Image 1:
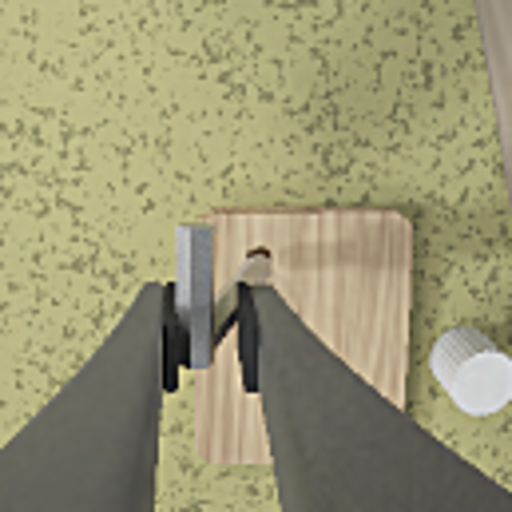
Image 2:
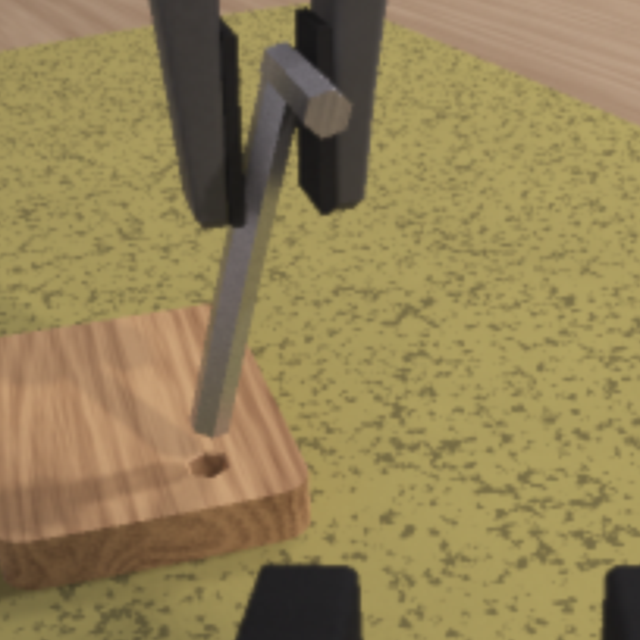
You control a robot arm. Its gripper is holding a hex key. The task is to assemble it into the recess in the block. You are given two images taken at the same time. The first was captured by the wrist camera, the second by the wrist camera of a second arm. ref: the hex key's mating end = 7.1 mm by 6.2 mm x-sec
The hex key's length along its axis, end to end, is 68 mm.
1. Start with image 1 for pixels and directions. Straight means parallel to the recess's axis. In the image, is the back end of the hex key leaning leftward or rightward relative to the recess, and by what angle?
Leftward, 15°
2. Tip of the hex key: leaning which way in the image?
Right
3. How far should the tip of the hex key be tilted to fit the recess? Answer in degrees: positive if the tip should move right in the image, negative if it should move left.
-15°
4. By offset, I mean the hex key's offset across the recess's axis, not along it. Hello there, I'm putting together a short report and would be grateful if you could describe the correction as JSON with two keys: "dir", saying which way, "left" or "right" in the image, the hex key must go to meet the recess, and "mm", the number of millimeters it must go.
{"dir": "right", "mm": 1}
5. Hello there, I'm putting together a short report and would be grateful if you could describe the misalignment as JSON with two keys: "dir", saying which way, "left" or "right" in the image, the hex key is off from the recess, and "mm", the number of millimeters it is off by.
{"dir": "left", "mm": 1}
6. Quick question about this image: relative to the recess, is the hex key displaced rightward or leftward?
It's displaced leftward.
